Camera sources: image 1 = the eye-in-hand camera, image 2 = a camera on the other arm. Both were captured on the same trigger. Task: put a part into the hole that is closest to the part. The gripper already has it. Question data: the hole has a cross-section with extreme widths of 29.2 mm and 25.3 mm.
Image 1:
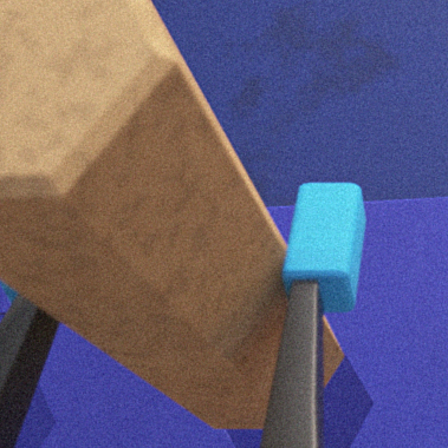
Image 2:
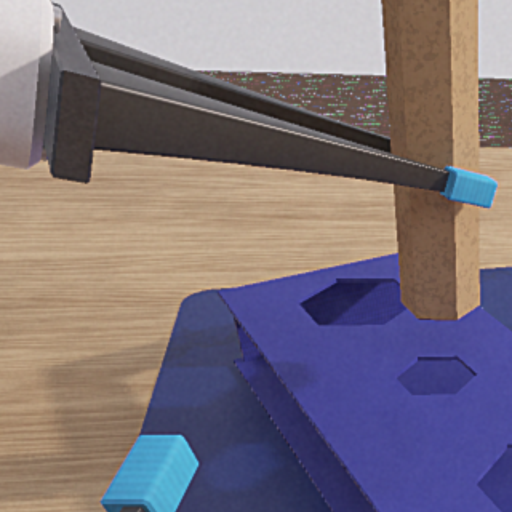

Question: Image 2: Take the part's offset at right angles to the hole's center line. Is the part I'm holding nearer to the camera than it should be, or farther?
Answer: It's farther than it should be.
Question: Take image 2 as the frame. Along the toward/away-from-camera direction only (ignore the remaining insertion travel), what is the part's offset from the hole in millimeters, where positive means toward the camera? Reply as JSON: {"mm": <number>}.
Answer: {"mm": -1.6}
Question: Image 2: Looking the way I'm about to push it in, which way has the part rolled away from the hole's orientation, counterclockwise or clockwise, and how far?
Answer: Clockwise, 3.5°.
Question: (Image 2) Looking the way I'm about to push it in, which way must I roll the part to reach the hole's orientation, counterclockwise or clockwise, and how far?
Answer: Counterclockwise, 3.5°.
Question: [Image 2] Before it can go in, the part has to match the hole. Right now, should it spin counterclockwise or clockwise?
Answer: counterclockwise
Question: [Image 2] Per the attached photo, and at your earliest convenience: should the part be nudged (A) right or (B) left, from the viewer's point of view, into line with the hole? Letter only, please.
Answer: B
